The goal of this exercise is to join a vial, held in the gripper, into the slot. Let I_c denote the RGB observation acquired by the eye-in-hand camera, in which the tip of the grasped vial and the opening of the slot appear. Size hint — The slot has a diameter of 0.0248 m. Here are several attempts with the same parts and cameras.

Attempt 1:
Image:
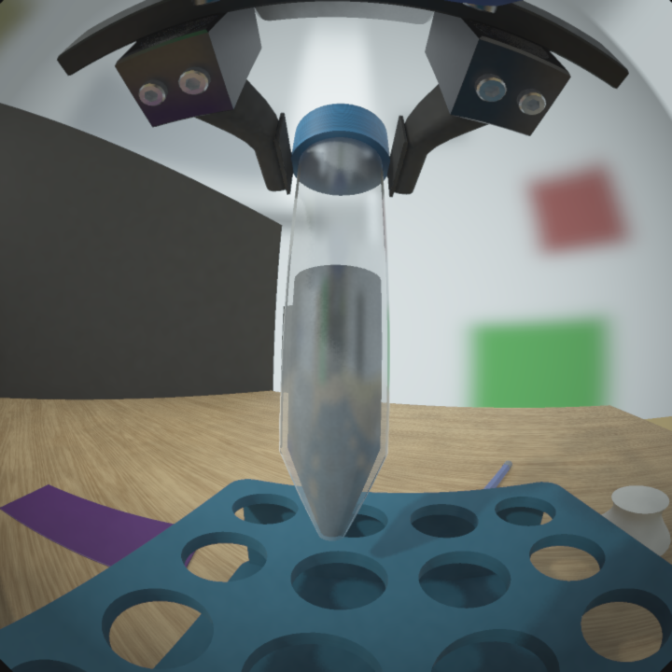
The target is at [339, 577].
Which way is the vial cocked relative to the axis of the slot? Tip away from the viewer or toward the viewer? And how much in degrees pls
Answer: Toward, 5.0 degrees
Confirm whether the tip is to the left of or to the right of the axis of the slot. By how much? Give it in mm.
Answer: Left, 2.2 mm
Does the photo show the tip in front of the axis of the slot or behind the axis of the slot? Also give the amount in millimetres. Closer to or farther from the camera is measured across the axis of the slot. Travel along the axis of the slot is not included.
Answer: Behind, 0.4 mm
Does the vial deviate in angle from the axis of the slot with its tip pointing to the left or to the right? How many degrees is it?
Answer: 0.0 degrees
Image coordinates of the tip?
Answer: [331, 534]
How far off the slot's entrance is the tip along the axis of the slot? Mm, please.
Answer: 14.3 mm

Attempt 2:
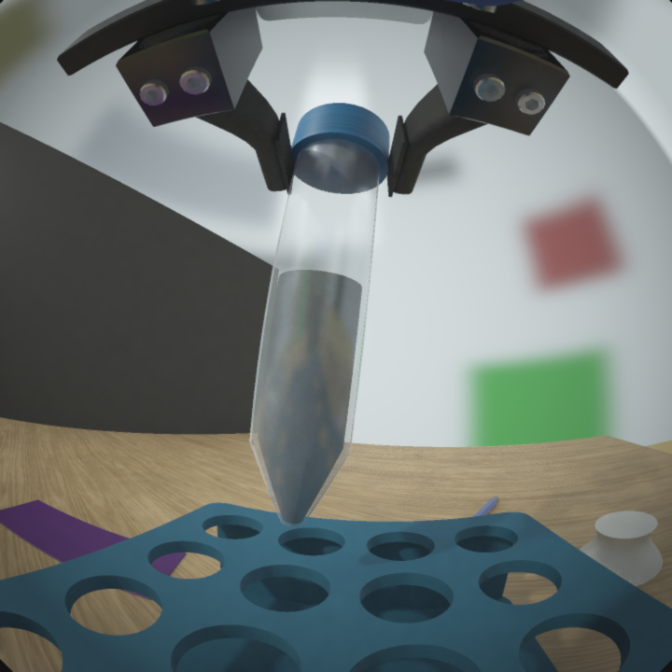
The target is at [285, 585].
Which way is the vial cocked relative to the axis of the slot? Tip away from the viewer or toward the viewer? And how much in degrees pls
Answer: Away, 7.8 degrees
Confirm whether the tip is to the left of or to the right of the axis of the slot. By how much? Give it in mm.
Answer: Right, 2.3 mm
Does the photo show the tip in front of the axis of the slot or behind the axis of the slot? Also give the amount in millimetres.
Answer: Behind, 0.3 mm
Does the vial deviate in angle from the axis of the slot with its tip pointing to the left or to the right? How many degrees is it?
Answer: Left, 4.4 degrees
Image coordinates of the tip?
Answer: [292, 521]
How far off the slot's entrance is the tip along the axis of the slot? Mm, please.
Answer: 21.4 mm

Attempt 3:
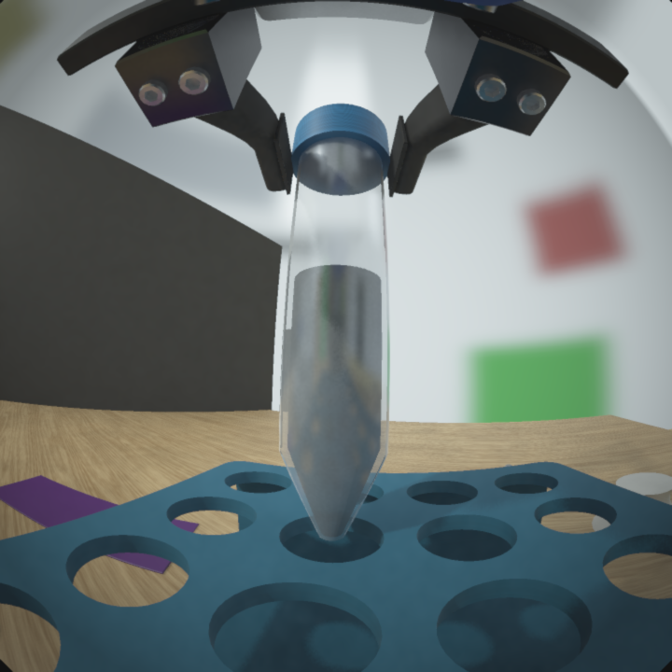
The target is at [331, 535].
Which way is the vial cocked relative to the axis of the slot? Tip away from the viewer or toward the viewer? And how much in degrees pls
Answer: 0.0 degrees
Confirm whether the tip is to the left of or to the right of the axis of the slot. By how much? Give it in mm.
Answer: 0.0 mm
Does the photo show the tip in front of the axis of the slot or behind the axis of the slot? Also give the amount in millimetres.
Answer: 0.0 mm
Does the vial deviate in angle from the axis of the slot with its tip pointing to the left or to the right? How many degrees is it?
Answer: 0.0 degrees
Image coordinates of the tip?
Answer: [331, 534]
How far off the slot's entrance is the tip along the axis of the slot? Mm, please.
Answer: 0.1 mm

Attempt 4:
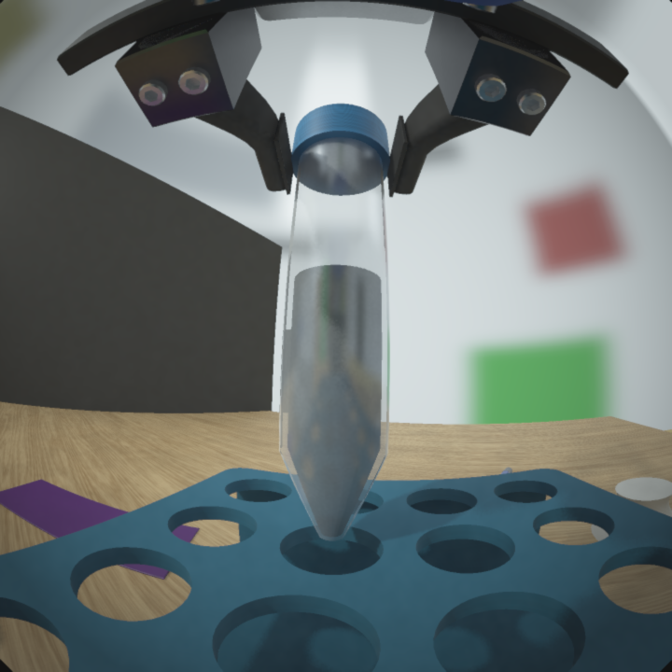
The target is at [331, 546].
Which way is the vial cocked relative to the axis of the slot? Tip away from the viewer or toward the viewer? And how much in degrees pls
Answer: 0.0 degrees
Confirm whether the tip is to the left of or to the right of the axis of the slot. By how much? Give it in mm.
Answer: Left, 0.1 mm
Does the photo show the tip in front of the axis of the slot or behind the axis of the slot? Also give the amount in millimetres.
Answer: Behind, 0.2 mm
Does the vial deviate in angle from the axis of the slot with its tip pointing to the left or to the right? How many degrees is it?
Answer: 0.0 degrees
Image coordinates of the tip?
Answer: [331, 534]
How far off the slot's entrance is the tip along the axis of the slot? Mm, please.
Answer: 3.4 mm

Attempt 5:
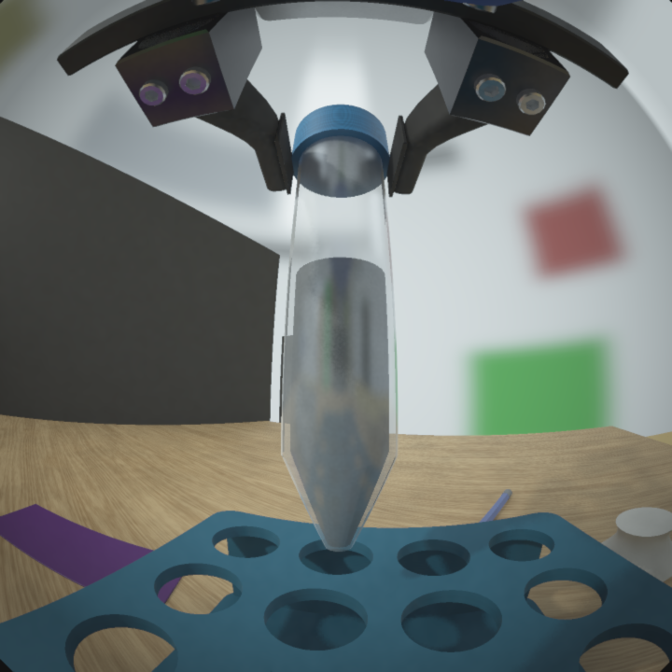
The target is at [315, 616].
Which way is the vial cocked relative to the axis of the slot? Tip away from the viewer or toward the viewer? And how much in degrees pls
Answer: Toward, 2.6 degrees
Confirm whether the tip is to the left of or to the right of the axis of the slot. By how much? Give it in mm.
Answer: Right, 5.1 mm
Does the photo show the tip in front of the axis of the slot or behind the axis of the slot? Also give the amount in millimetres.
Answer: Behind, 1.8 mm
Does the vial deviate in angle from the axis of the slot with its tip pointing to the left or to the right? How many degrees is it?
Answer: Right, 0.6 degrees
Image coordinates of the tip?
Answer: [338, 545]
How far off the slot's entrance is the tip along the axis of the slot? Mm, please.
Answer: 21.9 mm

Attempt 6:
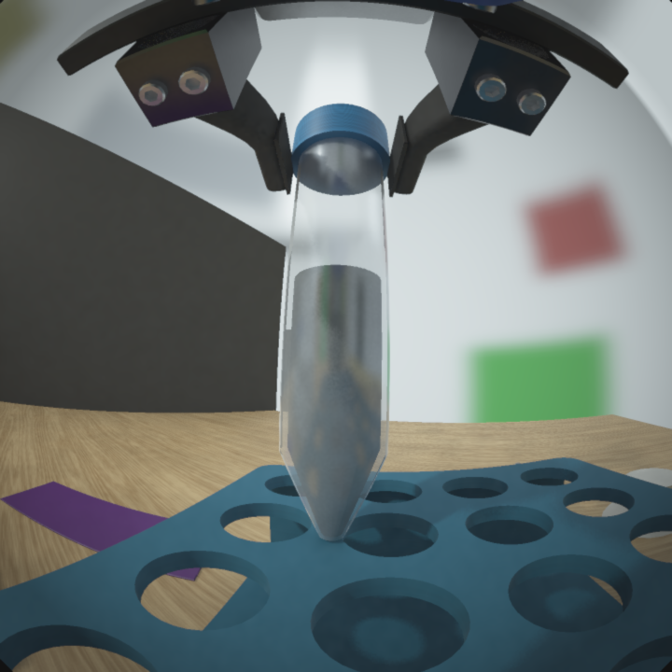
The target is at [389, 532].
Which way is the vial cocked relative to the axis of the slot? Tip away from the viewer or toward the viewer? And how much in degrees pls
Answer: 0.0 degrees
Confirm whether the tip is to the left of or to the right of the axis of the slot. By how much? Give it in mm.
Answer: Left, 14.0 mm
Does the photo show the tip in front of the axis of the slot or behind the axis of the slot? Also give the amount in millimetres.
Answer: In front, 4.7 mm
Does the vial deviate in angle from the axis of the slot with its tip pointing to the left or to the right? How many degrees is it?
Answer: 0.0 degrees
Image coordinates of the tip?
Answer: [331, 534]
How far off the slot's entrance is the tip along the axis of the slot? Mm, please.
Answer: 1.2 mm

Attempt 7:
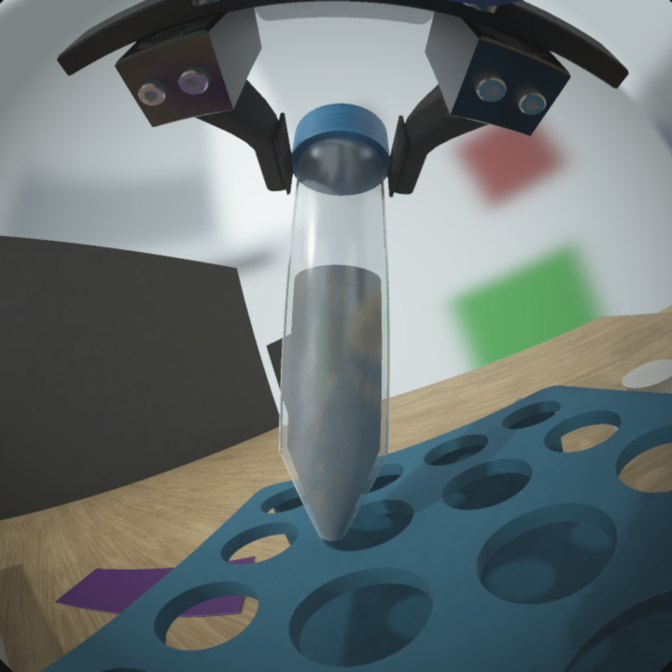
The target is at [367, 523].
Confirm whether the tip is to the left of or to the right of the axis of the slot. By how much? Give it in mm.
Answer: Left, 9.4 mm
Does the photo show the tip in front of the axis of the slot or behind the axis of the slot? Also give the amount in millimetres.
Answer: In front, 5.6 mm
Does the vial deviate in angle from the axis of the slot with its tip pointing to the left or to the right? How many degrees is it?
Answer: Left, 20.2 degrees
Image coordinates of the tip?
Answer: [331, 534]
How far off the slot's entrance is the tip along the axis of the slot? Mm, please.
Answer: 3.4 mm
